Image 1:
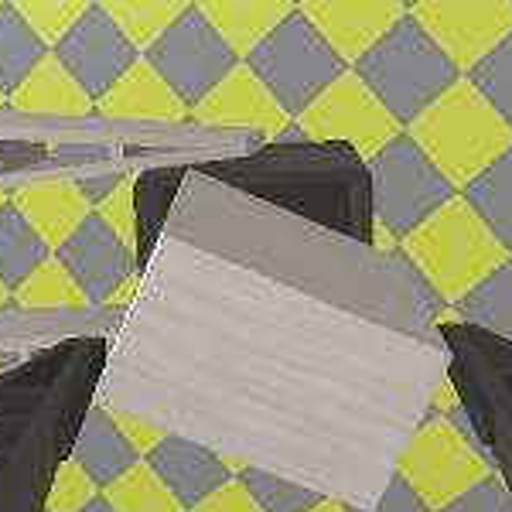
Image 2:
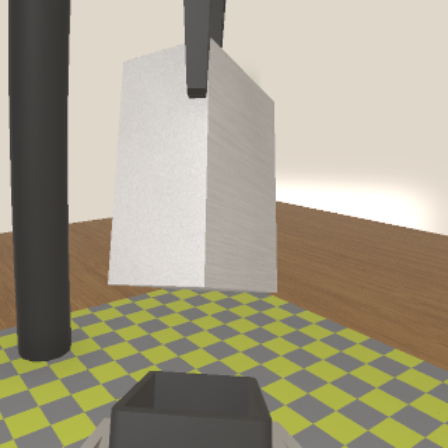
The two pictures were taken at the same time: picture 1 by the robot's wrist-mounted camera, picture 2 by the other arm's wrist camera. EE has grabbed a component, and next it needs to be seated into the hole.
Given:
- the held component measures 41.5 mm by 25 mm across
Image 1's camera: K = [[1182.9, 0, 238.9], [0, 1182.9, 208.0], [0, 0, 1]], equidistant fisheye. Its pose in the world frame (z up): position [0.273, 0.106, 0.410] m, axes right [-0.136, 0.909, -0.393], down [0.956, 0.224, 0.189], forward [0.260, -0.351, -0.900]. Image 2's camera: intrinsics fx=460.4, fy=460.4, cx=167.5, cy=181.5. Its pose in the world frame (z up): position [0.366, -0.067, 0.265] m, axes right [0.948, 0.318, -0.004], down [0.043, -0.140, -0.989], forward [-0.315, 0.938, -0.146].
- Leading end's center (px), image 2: [199, 289]

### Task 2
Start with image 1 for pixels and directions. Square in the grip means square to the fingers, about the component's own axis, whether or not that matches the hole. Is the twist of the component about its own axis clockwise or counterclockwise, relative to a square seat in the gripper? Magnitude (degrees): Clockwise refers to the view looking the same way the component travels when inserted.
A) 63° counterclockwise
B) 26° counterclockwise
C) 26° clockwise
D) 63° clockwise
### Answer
C
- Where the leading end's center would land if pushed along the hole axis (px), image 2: [197, 387]
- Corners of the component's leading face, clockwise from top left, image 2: [107, 284], [204, 287], [277, 292], [197, 290]
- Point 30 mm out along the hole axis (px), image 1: [255, 287]
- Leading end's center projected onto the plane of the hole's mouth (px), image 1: [267, 249]
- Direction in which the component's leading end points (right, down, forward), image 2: [-0.04, 0.97, -0.24]

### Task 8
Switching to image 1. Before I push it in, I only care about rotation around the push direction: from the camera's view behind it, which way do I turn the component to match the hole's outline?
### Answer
Counterclockwise

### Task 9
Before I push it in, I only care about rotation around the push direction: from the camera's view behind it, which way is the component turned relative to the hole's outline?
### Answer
Clockwise
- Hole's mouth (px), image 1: [255, 249]
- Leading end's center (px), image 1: [268, 277]

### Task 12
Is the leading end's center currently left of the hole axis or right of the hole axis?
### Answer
Right

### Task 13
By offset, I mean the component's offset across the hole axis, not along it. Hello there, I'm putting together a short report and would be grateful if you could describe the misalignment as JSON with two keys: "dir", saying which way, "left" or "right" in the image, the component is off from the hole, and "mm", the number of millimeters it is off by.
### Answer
{"dir": "right", "mm": 2.3}
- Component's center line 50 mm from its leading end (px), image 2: [204, 103]
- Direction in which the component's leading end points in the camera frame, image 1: [0.01, -0.18, 0.98]
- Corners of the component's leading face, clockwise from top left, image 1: [188, 167], [403, 260], [344, 382], [133, 294]
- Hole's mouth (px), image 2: [196, 389]
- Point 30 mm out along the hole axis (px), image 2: [199, 259]
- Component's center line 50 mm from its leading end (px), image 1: [271, 365]
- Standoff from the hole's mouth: 22.9 mm

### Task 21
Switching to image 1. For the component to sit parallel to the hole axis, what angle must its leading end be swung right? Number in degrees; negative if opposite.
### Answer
0
